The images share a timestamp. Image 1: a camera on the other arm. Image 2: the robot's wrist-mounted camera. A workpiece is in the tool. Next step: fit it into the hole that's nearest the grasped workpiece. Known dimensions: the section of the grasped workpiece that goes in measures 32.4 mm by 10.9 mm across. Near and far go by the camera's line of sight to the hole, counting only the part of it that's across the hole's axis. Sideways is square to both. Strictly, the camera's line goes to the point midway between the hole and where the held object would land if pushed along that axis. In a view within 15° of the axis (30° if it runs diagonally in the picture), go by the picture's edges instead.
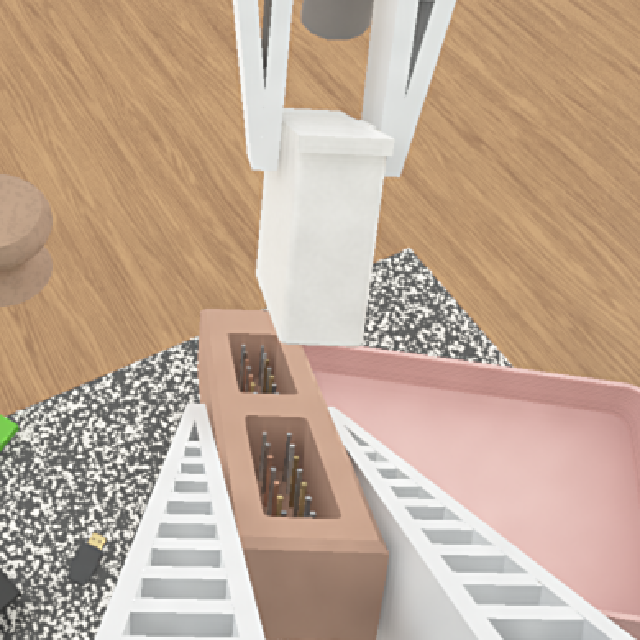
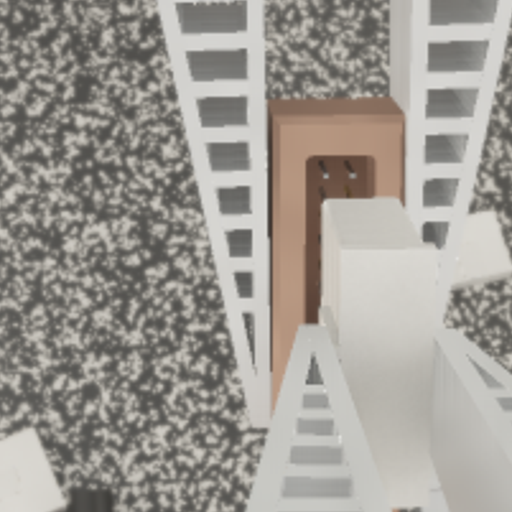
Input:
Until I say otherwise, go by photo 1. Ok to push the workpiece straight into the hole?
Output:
Yes. It's lined up and straight, so push it straight in.

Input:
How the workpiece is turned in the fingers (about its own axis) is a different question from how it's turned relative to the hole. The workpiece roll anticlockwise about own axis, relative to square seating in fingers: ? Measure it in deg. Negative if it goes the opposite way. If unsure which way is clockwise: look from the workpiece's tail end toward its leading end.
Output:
3
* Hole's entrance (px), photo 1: [287, 461]
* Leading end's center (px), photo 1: [302, 307]
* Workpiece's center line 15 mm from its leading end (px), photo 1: [313, 206]
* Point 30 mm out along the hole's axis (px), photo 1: [305, 278]
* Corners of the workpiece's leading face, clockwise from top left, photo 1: [255, 274], [320, 277], [363, 348], [279, 344]
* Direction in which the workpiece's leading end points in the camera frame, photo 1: [-0.05, 0.94, 0.34]
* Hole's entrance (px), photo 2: [339, 254]
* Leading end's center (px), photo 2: [359, 308]
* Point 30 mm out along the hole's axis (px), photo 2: [363, 319]
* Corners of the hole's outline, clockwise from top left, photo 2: [305, 156], [376, 154], [372, 349], [304, 351]
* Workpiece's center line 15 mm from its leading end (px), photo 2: [373, 347]
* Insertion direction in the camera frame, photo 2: [-0.04, -0.26, 0.96]
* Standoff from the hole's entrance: 26 mm
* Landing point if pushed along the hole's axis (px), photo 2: [339, 254]
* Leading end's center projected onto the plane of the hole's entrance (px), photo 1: [287, 461]
